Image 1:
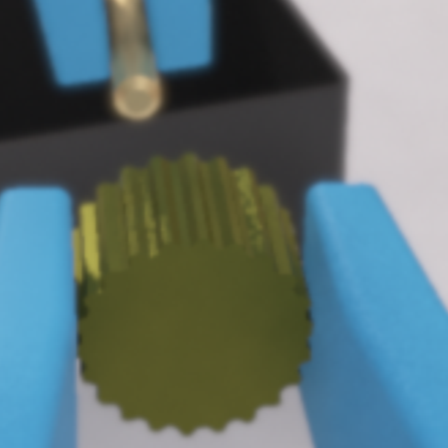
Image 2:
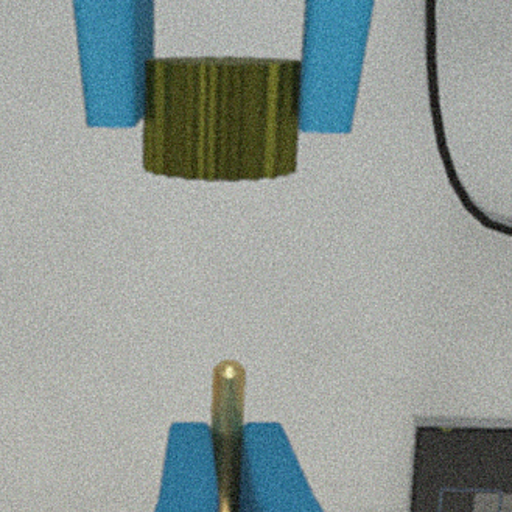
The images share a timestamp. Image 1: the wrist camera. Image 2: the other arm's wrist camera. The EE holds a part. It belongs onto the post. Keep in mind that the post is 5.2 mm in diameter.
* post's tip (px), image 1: (137, 101)
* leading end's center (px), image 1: (181, 250)
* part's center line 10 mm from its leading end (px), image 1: (190, 309)
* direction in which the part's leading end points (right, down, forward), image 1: [-0.03, -0.49, 0.87]
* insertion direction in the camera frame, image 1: [-0.02, -0.43, 0.90]
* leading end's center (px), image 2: (219, 169)
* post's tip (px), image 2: (229, 363)
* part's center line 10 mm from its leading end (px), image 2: (221, 97)
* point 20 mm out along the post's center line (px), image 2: (234, 237)
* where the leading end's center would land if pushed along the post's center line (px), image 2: (213, 354)
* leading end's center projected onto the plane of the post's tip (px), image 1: (161, 124)

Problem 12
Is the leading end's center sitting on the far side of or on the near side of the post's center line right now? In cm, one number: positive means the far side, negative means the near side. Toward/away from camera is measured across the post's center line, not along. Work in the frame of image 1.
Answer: 0.3

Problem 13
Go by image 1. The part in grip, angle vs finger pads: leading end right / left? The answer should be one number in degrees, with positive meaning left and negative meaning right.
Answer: 0

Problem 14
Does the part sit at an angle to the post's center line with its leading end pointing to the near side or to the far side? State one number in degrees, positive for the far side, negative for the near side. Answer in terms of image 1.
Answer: -4
